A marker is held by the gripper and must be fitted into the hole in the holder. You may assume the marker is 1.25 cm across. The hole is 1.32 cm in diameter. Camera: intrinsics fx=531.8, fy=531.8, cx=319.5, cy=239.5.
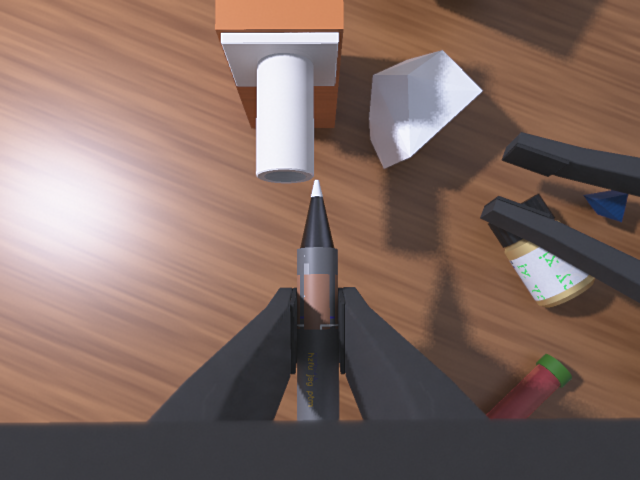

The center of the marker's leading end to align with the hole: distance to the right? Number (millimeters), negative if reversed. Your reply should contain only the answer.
-10
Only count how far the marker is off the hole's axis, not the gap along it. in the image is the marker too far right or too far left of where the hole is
too far right
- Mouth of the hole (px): [285, 176]
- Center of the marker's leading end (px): [316, 180]
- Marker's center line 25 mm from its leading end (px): [317, 260]
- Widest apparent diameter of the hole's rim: 42 px
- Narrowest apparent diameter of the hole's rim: 10 px
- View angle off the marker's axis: 76 deg
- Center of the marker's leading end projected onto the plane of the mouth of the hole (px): [316, 174]
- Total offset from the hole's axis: 10 mm
